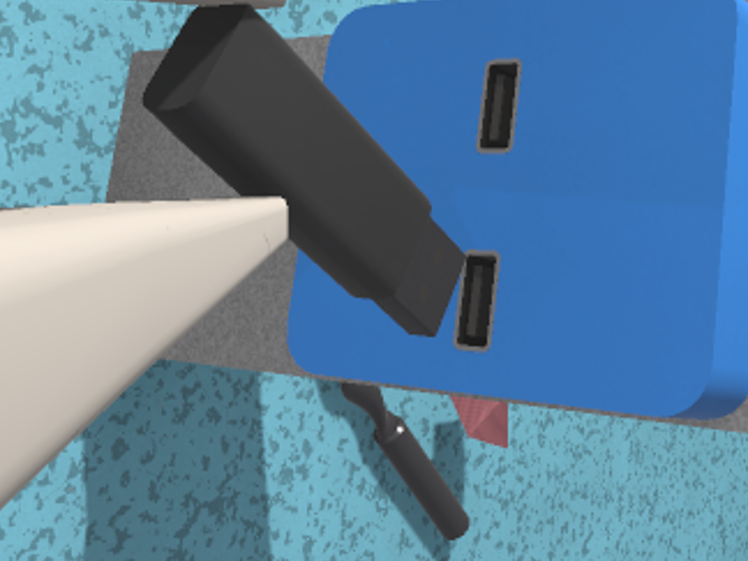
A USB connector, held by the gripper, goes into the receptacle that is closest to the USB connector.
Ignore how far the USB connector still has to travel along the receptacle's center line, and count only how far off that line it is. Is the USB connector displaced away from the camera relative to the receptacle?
No
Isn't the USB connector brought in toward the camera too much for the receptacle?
Yes
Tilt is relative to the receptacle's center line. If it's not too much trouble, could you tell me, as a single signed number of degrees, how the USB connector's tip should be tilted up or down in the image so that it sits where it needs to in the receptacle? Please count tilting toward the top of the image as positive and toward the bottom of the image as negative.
+22°
